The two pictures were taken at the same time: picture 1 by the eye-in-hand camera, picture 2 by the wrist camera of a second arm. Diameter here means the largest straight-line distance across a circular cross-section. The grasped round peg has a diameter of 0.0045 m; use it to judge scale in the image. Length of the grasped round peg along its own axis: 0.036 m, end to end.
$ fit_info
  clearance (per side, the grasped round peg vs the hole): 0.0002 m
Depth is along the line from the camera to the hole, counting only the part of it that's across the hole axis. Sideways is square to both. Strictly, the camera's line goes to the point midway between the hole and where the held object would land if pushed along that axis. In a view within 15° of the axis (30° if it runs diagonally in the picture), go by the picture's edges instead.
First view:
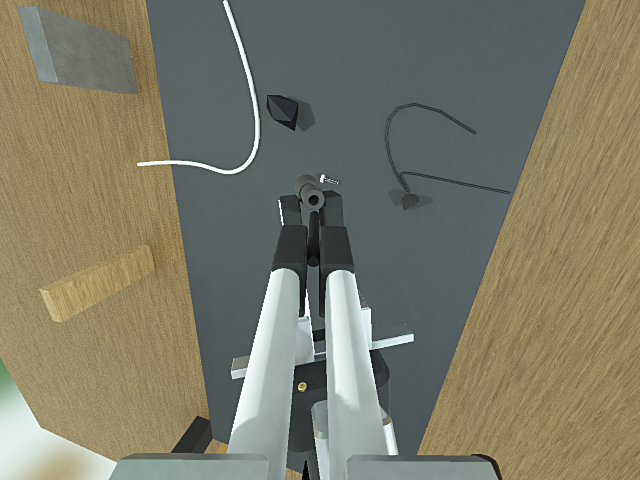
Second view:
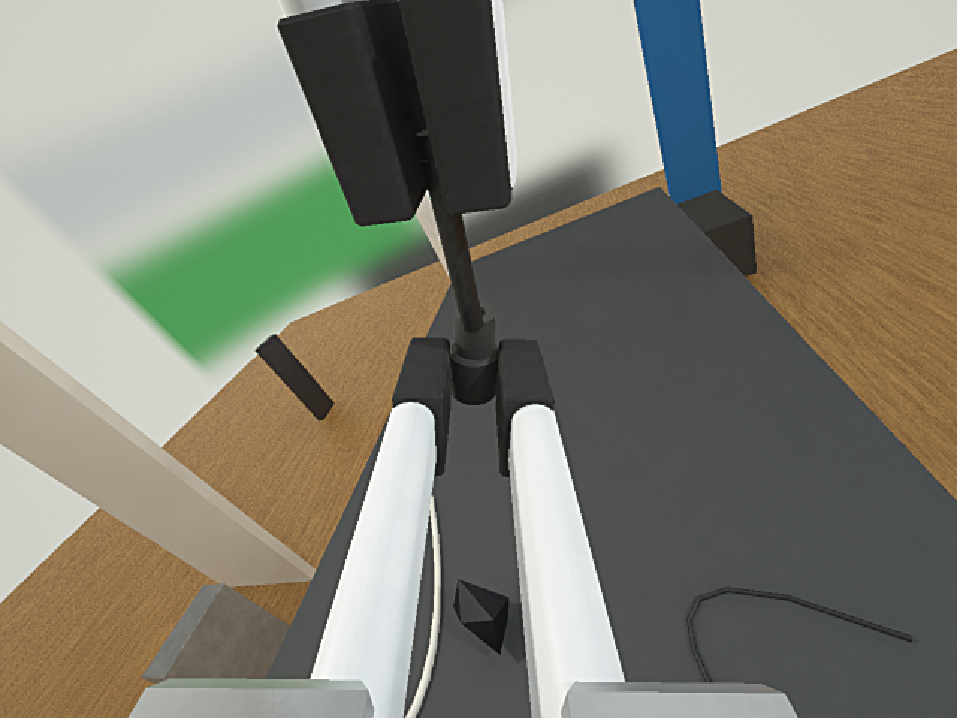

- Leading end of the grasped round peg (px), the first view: (314, 215)
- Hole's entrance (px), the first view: (314, 200)
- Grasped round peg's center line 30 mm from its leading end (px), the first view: (313, 252)
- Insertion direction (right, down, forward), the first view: [-0.19, -0.44, 0.88]
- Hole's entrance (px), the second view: (475, 311)
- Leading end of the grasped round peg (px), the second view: (473, 327)
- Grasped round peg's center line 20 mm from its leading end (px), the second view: (452, 235)
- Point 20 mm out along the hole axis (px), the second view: (476, 220)
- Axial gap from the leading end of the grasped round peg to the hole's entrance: 0.5 mm
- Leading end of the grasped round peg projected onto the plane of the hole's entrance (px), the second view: (473, 329)
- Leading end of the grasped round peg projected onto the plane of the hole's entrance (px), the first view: (314, 214)
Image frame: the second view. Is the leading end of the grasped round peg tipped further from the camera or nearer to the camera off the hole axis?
Further
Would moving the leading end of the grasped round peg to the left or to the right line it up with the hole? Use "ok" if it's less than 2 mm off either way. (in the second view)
ok
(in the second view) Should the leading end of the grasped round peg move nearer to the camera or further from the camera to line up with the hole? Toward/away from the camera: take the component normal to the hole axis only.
Further
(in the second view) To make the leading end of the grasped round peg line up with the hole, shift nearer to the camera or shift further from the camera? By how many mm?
Further, 6.7 mm
